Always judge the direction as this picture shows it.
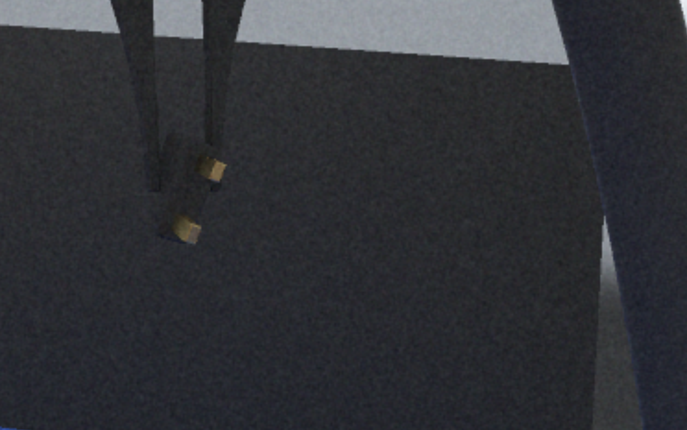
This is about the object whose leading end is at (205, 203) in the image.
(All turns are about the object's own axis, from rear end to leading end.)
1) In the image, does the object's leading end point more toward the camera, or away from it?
Toward
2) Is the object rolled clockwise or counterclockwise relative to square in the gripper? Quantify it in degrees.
Clockwise, 19°
